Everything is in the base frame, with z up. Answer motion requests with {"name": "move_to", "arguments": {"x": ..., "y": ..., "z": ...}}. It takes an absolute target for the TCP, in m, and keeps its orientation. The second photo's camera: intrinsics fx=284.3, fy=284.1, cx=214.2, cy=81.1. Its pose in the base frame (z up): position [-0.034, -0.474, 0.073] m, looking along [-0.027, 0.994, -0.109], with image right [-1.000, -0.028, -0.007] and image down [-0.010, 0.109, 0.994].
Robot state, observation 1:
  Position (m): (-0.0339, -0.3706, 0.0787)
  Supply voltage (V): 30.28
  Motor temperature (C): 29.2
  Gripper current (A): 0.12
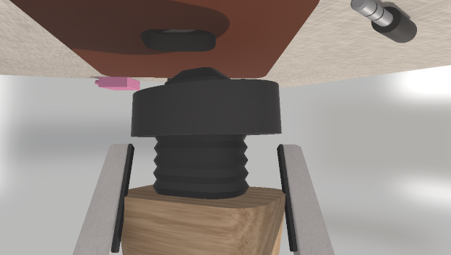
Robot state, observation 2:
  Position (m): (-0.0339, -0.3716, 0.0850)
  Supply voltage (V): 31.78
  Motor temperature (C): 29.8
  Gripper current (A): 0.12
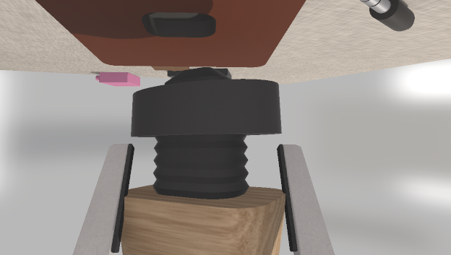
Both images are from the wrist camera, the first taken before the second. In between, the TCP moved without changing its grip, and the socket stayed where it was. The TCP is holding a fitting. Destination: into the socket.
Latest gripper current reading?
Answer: 0.12 A
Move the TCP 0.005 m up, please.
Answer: {"name": "move_to", "arguments": {"x": -0.0339, "y": -0.3716, "z": 0.0900}}
